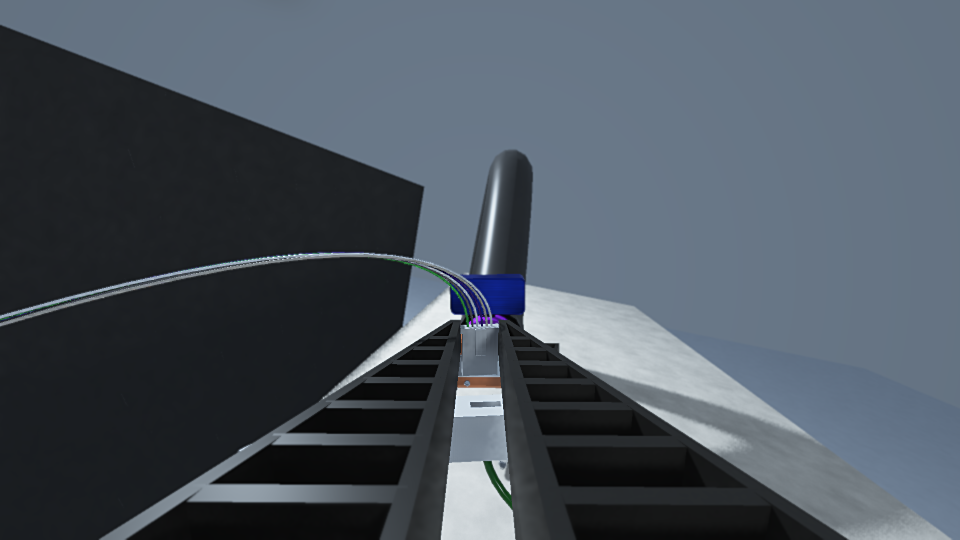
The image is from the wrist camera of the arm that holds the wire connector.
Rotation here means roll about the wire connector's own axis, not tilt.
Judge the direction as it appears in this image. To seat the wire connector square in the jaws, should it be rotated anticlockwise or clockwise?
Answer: Clockwise
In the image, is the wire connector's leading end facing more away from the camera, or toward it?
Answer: Away
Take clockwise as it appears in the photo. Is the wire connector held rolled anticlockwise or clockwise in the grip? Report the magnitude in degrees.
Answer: 7.7° anticlockwise
